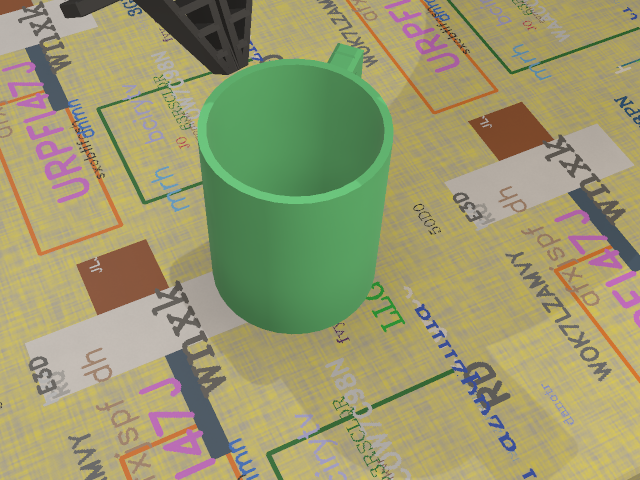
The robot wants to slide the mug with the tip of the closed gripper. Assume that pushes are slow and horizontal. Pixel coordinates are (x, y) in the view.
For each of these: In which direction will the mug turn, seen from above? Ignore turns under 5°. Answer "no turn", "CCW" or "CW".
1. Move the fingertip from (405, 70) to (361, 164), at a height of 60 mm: CW
